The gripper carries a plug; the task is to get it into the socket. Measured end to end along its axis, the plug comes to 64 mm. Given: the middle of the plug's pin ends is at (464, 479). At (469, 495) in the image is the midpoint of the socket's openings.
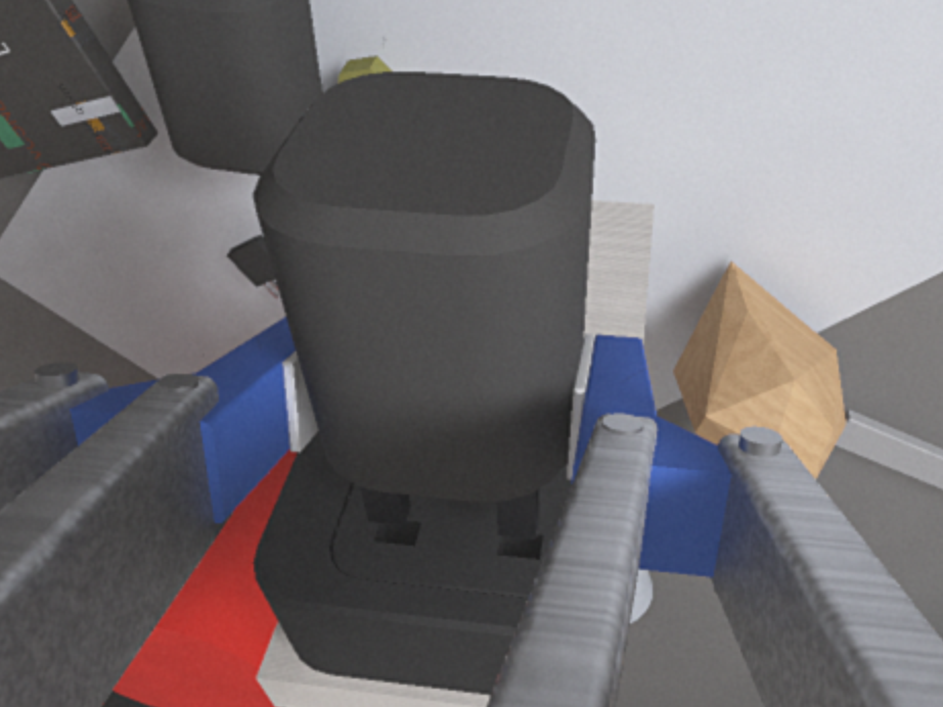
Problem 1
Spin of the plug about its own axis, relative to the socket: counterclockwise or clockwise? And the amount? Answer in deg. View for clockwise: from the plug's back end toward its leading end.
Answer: 1° counterclockwise
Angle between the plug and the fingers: 68°
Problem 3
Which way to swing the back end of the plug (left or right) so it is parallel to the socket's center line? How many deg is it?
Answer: 2° left
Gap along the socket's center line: 7 mm
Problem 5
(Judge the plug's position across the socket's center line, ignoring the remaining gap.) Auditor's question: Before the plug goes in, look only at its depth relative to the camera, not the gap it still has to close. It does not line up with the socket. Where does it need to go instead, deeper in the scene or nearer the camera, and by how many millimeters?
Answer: Deeper in the scene, 1 mm
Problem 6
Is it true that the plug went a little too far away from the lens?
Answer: No
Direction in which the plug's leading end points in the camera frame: [0.00, 0.68, 0.74]
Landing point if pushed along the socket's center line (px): (467, 501)
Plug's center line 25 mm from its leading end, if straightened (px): (450, 379)
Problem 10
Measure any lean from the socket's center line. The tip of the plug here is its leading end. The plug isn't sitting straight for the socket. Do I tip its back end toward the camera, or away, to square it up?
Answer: Toward
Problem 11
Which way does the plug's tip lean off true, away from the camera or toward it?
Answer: Toward
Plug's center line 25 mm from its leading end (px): (454, 374)
